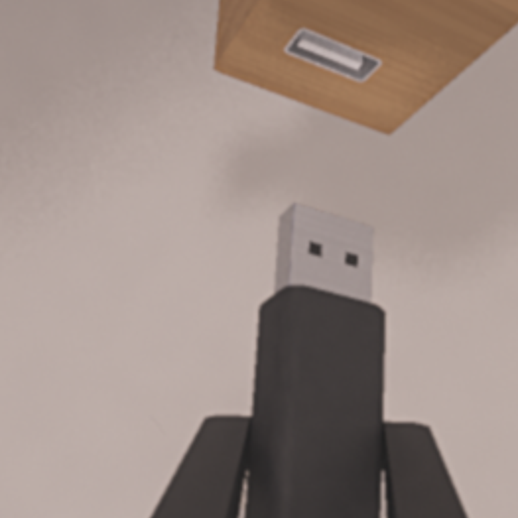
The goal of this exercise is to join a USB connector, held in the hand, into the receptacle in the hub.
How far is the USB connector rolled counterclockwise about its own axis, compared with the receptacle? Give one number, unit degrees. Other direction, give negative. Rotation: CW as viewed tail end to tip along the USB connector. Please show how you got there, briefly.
Across its tip, its midline runs from (285, 208) to (365, 232)
Matched to the receptacle, that would run from (285, 208) to (365, 232)
So it's rolled about 0°
=> 0

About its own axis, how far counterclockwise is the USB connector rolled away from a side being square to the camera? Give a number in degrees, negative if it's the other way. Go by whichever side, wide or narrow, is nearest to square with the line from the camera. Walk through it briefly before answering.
Across its tip, its midline runs from (285, 208) to (365, 232)
Square to the camera, that would run from (280, 218) to (372, 222)
So it's rolled about 28° clockwise
=> -28

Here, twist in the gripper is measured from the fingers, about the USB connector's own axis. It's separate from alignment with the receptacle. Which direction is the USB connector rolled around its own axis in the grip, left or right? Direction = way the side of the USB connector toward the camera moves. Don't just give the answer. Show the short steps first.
Across its tip, its midline runs from (285, 208) to (365, 232)
Square in the fingers, that would run from (280, 219) to (372, 222)
So it's rolled about 29° right
=> Right
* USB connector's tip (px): (326, 220)
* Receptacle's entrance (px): (333, 56)
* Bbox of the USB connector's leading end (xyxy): [278, 200, 374, 239]
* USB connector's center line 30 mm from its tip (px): (316, 445)
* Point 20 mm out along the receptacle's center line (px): (328, 184)
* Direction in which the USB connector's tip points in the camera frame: [0.05, -0.96, 0.27]
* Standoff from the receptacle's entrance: 25.3 mm
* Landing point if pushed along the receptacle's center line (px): (333, 55)
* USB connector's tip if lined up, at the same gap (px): (326, 221)
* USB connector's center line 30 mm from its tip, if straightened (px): (317, 445)
